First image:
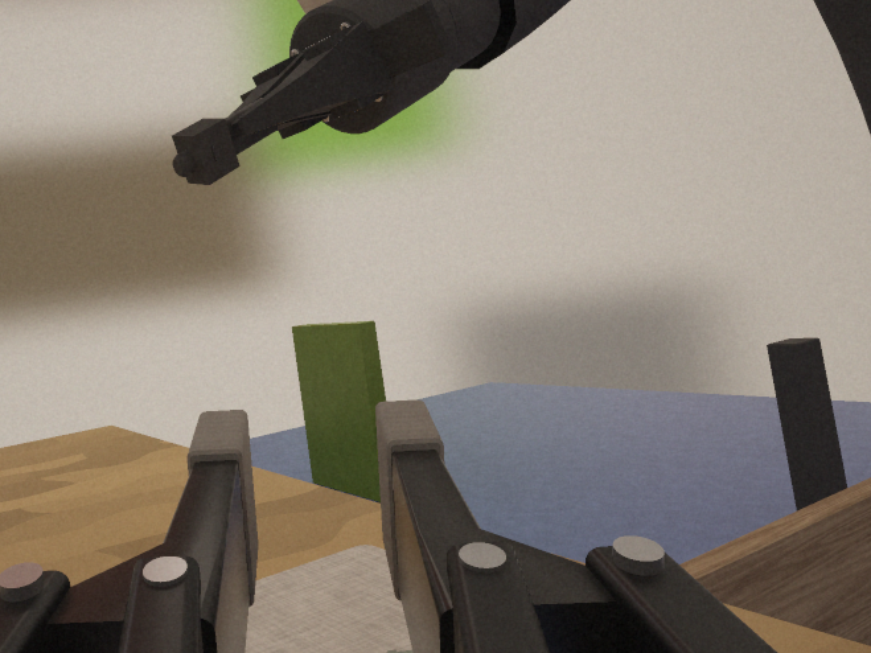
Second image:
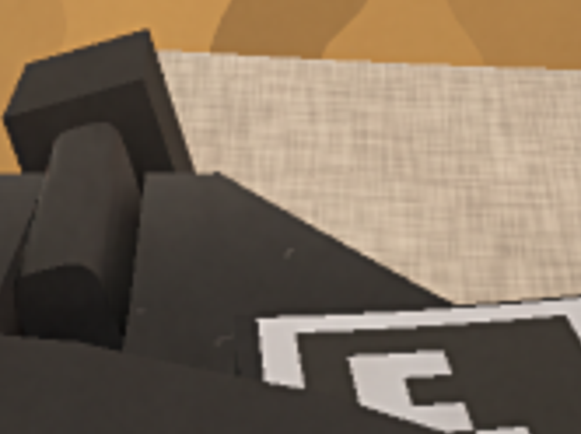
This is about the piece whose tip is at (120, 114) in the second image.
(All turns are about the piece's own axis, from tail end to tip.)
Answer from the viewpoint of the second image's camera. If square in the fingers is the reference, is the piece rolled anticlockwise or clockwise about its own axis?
Anticlockwise
